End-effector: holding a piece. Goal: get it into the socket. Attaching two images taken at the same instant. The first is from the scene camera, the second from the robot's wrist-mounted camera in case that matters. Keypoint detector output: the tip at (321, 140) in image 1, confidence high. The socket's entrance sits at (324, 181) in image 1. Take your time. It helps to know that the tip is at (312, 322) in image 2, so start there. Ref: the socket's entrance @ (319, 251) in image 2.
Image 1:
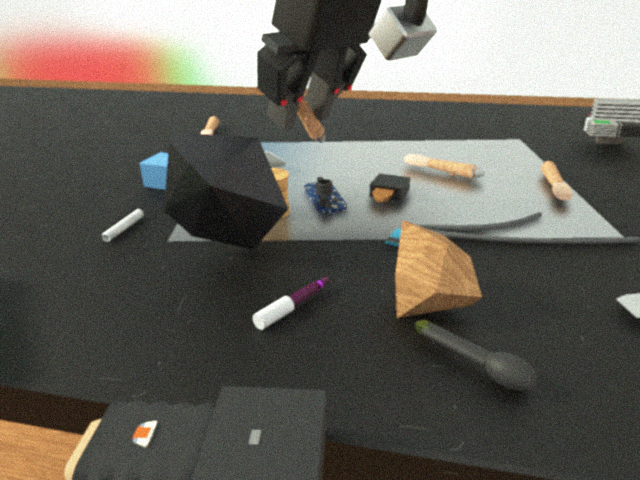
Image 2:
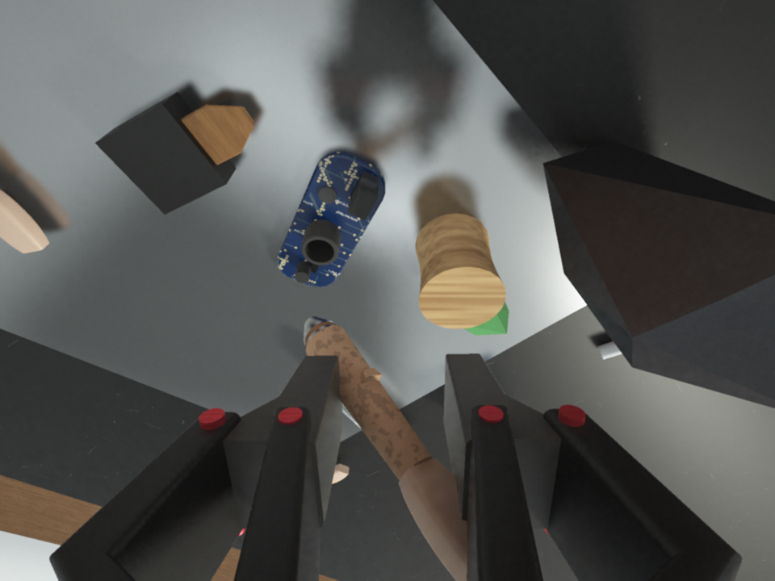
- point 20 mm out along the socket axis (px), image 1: (324, 159)
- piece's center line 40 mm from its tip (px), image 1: (300, 105)
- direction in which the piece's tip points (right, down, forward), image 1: [0.42, 0.56, 0.72]
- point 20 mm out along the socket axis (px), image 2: (312, 286)
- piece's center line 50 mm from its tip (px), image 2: (403, 451)
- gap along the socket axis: 37.4 mm
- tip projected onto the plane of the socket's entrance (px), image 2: (326, 250)
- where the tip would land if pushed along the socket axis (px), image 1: (322, 182)

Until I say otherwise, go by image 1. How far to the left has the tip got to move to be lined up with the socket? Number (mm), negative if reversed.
-1.6

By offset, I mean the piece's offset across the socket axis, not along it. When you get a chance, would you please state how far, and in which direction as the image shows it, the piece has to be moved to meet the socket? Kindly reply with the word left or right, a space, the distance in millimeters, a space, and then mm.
right 1.6 mm

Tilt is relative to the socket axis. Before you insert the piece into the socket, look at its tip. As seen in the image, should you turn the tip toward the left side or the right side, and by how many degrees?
The left side, 24 degrees

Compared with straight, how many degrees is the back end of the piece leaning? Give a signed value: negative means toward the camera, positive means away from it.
-25°

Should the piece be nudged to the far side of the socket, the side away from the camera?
Yes

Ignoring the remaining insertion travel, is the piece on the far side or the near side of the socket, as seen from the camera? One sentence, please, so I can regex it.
It is on the near side.
